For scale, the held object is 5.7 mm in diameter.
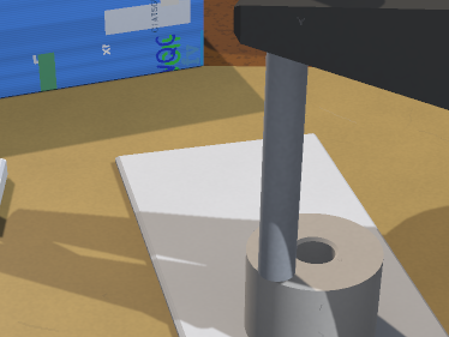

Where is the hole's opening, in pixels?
(314, 250)
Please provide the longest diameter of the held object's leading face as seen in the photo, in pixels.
38
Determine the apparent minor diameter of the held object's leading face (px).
22
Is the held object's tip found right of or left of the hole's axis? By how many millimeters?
5.7 mm left
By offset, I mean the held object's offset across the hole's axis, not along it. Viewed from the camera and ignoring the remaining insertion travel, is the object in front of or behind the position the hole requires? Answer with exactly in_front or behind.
in_front
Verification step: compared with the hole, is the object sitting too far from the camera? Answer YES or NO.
NO
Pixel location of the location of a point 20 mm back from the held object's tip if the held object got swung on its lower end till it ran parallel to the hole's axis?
(281, 154)
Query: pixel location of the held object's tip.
(276, 270)
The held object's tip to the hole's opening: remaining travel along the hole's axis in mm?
1.2 mm
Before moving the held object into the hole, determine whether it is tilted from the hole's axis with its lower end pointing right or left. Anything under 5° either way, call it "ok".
ok
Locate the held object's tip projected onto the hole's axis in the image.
(315, 243)
